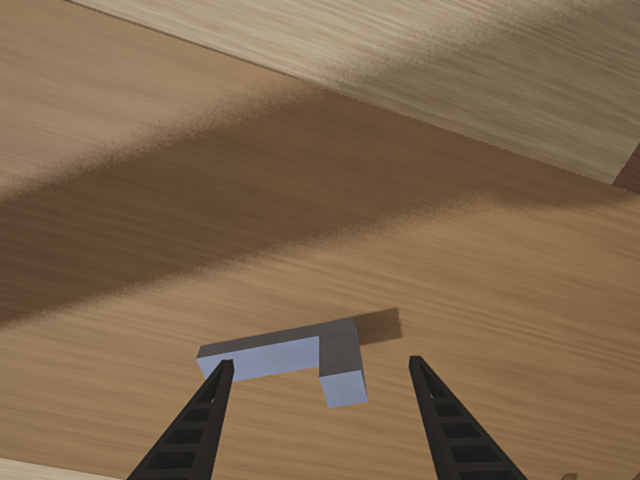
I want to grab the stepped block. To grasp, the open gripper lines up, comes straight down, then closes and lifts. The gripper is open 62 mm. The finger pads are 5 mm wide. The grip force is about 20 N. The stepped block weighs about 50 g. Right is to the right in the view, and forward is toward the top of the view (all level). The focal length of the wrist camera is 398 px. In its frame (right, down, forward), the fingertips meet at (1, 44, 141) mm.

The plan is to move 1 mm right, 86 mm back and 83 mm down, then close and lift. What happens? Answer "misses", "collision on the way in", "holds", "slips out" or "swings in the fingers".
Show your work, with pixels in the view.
Open fingertips: (272, 373) and (369, 371)
Their height above the table: 25 mm
Way in: clear.
The fingers overlap it by 23 mm from their tips.
Width at the pads: 24 mm
Once gripped, the pads press on it about 5° from head-on.
Weight: about 50 g
Center of mass: (302, 357), 29 mm horizontally from the middle of where it's gripped
The pads can hold that.
Answer: holds

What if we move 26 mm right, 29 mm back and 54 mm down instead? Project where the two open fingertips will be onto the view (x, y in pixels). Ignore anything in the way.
(310, 332) and (432, 329)

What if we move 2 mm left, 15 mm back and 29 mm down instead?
(245, 343) and (387, 340)

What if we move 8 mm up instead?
(229, 382) and (414, 378)

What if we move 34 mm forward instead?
(223, 284) and (419, 280)

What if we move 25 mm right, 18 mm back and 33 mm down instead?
(308, 341) and (445, 338)

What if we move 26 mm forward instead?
(226, 303) and (416, 300)

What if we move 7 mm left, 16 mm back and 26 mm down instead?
(231, 350) and (375, 347)

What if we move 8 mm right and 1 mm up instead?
(255, 366) and (431, 362)
